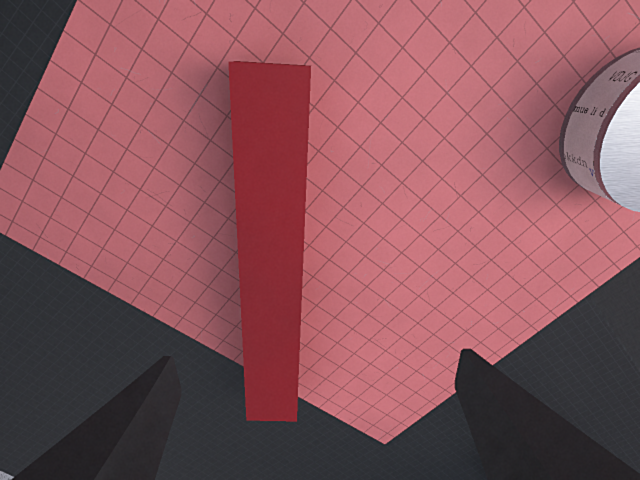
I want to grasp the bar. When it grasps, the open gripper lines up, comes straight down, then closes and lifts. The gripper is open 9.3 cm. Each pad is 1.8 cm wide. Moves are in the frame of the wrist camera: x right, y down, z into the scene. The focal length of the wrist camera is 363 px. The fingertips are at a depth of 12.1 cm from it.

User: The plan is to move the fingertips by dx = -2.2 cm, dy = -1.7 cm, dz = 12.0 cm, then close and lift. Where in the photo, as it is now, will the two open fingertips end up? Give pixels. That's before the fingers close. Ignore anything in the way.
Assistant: (215, 281) and (355, 278)

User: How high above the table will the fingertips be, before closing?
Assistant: 1.6 cm

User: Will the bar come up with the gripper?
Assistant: Yes
